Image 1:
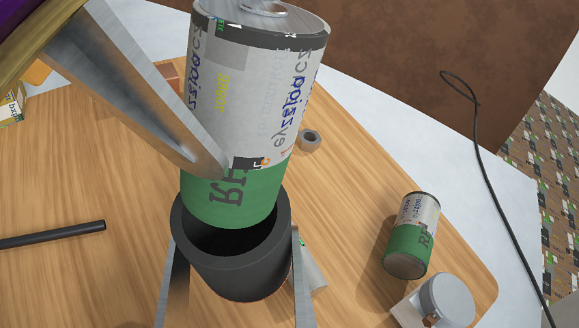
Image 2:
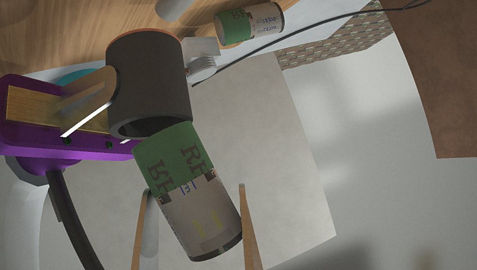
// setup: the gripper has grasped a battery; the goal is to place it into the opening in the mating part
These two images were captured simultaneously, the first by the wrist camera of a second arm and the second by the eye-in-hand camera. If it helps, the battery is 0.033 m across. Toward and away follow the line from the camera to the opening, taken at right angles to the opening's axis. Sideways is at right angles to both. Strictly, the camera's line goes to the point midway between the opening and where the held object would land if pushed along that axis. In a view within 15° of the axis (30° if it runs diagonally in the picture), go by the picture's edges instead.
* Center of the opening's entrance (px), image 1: [228, 210]
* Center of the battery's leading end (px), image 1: [228, 190]
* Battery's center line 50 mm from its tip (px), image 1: [254, 51]
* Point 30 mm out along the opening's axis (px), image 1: [210, 155]
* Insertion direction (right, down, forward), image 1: [0.03, 0.60, 0.80]
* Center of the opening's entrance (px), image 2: [151, 127]
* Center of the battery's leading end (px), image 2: [160, 135]
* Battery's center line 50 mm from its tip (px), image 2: [207, 225]
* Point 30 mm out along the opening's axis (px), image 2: [160, 187]
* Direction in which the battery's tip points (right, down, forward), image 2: [-0.46, -0.89, 0.00]
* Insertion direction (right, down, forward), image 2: [-0.20, -0.96, 0.18]
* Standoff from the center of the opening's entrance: 5.5 mm
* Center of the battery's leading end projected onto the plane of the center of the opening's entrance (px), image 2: [159, 125]
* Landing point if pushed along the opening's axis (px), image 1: [230, 199]

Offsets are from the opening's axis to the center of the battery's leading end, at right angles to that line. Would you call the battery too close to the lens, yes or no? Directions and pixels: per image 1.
No

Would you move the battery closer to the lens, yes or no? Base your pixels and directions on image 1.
Yes

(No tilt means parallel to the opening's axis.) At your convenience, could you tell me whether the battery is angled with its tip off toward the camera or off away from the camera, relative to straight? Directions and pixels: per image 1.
Toward

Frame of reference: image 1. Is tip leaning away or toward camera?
toward
